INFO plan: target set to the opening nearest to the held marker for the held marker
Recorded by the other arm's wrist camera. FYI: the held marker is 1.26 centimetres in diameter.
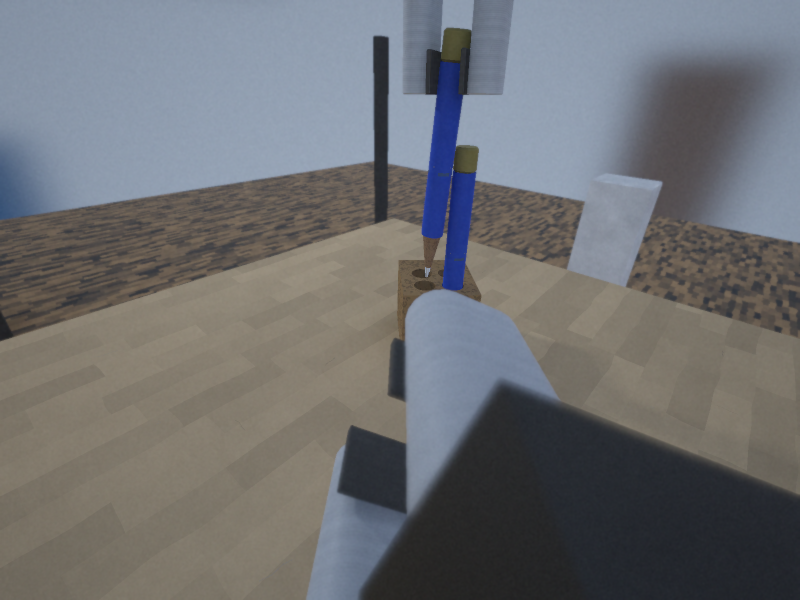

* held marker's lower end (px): (426,276)
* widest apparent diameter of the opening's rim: 22 px
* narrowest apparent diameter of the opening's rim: 10 px
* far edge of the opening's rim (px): (425,280)
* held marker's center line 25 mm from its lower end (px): (431,239)
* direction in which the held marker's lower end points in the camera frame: [-0.08, 0.82, 0.56]
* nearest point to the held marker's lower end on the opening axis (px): (425,277)
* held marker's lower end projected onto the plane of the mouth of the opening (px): (426,284)
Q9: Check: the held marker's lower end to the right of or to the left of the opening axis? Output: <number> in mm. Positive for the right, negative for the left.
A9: 1
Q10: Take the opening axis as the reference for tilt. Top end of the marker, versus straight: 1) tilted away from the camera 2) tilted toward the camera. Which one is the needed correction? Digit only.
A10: 1
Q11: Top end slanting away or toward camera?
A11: toward
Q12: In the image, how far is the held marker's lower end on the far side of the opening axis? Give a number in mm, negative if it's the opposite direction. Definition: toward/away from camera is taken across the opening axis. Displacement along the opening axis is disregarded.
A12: 2
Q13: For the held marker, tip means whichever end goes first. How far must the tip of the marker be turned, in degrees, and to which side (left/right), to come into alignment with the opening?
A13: 3 degrees, right
